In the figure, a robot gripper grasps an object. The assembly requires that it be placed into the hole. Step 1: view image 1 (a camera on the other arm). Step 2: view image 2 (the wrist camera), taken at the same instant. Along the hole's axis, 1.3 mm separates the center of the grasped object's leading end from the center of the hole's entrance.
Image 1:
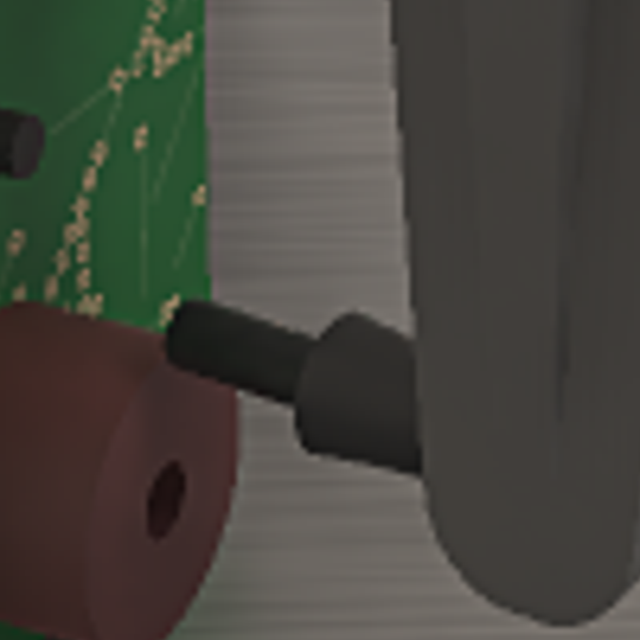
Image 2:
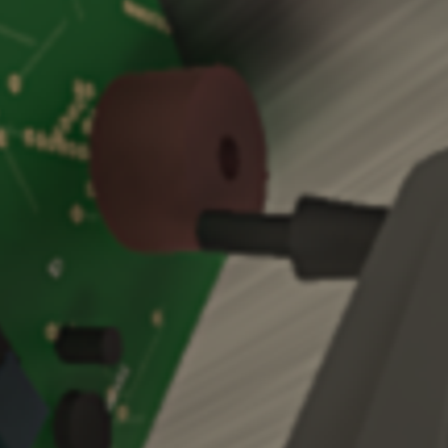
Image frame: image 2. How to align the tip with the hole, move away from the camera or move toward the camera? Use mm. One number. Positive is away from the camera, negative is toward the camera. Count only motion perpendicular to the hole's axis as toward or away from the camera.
8.1

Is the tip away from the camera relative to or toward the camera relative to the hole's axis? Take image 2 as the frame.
toward

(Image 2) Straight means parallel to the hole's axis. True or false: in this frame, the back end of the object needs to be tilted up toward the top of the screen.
True

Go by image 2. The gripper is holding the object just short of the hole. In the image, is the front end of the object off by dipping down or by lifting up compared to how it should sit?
up

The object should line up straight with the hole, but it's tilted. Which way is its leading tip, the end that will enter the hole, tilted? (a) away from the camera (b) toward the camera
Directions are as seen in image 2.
b

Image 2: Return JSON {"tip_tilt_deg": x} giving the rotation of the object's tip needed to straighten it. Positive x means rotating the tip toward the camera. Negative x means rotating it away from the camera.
{"tip_tilt_deg": -4.6}
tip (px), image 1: [185, 332]
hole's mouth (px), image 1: [165, 500]
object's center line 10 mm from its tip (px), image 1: [356, 390]
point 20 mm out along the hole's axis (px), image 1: [529, 599]
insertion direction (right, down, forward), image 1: [-0.89, -0.24, 0.38]
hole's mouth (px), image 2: [229, 158]
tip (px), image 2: [204, 230]
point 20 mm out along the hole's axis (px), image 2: [439, 143]
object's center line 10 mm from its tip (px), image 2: [317, 238]
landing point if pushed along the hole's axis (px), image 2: [190, 230]
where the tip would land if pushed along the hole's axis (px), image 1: [161, 326]
